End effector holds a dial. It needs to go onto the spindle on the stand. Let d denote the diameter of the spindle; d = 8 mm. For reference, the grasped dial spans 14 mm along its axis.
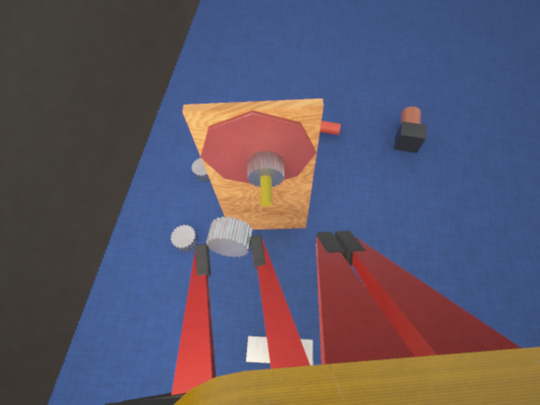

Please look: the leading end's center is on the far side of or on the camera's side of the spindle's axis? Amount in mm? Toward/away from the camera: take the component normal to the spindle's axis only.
2.6 mm to the camera's side
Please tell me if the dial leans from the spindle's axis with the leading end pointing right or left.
right
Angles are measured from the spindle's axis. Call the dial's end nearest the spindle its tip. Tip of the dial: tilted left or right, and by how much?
Right by 9°
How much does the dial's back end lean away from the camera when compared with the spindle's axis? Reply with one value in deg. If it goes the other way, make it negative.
-5
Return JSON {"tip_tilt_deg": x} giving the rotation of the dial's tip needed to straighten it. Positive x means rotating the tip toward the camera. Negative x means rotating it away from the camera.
{"tip_tilt_deg": 5}
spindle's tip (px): [266, 204]
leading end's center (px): [232, 227]
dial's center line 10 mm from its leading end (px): [228, 241]
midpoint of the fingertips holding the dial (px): [229, 241]
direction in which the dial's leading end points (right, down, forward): [0.13, -0.83, 0.55]
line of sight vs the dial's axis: 63°
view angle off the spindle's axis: 62°
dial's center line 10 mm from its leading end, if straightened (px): [231, 242]
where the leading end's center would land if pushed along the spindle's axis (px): [233, 201]
